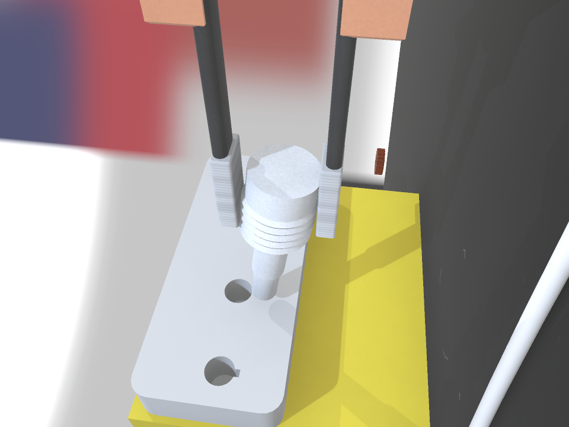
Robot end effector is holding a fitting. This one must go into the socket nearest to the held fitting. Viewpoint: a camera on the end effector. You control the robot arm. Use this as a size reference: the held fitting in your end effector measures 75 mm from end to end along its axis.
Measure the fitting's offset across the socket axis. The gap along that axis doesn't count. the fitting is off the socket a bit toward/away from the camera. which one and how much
toward, 5.1 mm

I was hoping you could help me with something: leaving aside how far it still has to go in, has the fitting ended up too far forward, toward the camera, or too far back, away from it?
forward

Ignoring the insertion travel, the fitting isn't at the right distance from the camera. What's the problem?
It's too close to the camera.

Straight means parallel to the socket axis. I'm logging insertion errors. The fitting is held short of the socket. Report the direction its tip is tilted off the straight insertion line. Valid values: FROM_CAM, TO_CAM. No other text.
FROM_CAM

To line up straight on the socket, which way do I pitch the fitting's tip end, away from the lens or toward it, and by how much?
Toward the lens, 2°

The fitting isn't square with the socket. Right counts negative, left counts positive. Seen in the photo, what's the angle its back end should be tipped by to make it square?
7°

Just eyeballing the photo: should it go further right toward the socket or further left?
It should go further left.

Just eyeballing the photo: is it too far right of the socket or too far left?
It's too far right.

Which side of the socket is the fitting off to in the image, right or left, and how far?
Right, 11.3 mm
